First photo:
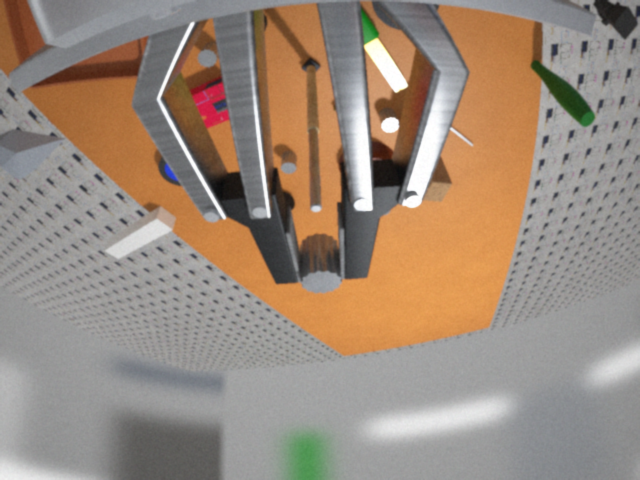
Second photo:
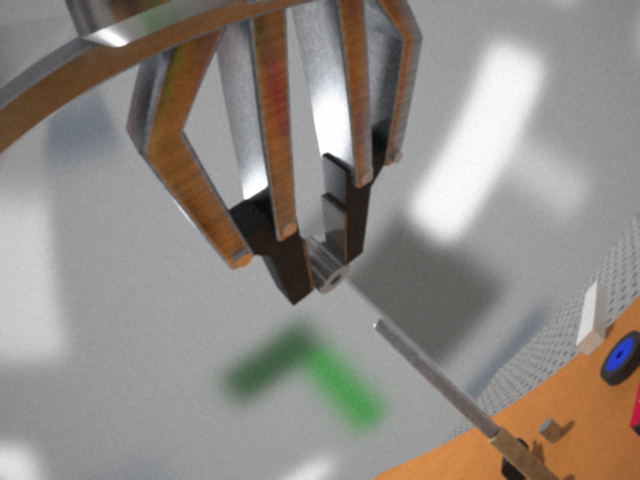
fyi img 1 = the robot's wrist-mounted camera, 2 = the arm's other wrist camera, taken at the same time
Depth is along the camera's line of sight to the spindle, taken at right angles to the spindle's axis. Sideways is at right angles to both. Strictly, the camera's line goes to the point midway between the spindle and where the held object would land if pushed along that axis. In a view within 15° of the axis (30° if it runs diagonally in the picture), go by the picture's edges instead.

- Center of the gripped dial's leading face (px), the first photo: (318, 245)
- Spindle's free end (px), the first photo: (315, 208)
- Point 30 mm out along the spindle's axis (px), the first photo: (317, 262)
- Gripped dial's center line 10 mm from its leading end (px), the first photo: (320, 264)
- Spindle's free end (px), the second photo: (378, 322)
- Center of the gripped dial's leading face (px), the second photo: (335, 279)
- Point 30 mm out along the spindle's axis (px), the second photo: (328, 273)
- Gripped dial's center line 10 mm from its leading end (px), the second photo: (319, 263)
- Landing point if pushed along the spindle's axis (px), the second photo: (377, 320)
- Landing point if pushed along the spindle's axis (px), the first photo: (317, 203)

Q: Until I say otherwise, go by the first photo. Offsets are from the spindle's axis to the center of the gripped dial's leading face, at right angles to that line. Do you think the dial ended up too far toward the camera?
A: Yes

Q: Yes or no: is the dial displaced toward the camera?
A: Yes

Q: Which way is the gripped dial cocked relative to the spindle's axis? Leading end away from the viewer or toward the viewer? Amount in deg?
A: Away, 6 degrees

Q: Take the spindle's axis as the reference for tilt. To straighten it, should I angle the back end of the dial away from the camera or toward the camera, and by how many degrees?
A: Away from the camera, 6 degrees
